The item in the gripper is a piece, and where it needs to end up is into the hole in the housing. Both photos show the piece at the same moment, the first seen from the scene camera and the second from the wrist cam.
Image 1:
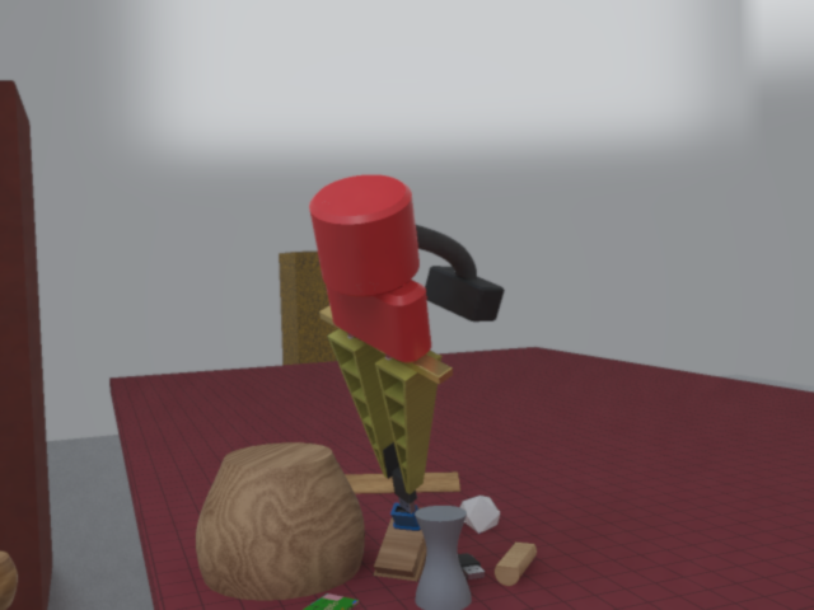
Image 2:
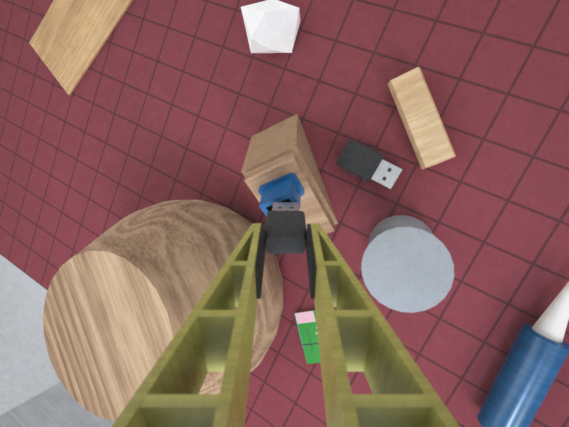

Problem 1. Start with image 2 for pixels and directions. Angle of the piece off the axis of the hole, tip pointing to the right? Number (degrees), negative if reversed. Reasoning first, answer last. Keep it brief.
Tip at (285, 206)
30 mm back along its center line: (285, 241)
If it were straight, that would be at (282, 252)
The difference has a component of 2.4 px to the right
At about 2.58 px/mm, that's 2.4 / 2.58 = 0.9 mm
Its rear end leans asin(0.9 / 30) = 2° that way, so its tip points to the left
=> -2
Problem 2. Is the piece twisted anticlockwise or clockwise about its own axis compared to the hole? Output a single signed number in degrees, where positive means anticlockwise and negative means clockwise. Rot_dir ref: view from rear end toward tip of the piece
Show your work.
Across its tip, its midline runs from (272, 206) to (298, 206)
Matched to the hole, that would run from (274, 211) to (297, 201)
So it's rolled about 28° clockwise
=> -28
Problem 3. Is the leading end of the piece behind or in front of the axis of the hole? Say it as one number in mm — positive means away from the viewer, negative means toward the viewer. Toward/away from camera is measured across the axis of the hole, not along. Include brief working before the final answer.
Image 2: tip at (285, 206), hole at (279, 206)
Image 1: tip at (407, 508), hole at (403, 509)
Let g be the gap along the axis, d the offset away from image 2's camera, and s the offset to the right in image 2
s ≈ 2.8 mm
In image 2 it looks -0.5 mm out along the axis: 0.6 g + 0.8 d - 0.01 s = -0.5
In image 1 it looks -0.1 mm out along the axis: 0.64 g - 0.27 d - 0.72 s = -0.1
Solving: g = 2.1 mm, d = -2.2 mm
=> -2.2
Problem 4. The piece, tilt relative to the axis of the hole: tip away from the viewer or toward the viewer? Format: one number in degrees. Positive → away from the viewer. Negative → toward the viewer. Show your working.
Tip at (285, 206)
30 mm back along its center line: (285, 241)
If it were straight, that would be at (282, 252)
The difference has a component of 10.1 px toward the viewer
At about 1.86 px/mm, that's 10.1 / 1.86 = 5.4 mm
Its rear end leans asin(5.4 / 30) = 10° that way, so its tip points away from the viewer
=> 10
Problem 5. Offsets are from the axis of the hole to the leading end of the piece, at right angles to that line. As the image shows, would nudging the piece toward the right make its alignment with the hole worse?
Yes
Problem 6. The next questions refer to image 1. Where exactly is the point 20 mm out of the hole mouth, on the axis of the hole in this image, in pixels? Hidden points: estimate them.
(396, 492)
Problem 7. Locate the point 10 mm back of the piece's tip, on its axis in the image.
(406, 498)
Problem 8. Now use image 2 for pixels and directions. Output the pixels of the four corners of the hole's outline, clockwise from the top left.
(265, 207), (288, 198), (293, 206), (270, 215)
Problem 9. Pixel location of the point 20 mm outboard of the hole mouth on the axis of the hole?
(276, 234)
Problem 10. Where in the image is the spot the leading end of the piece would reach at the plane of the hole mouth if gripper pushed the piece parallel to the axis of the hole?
(285, 203)
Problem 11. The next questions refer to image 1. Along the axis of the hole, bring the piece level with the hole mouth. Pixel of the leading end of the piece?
(408, 509)
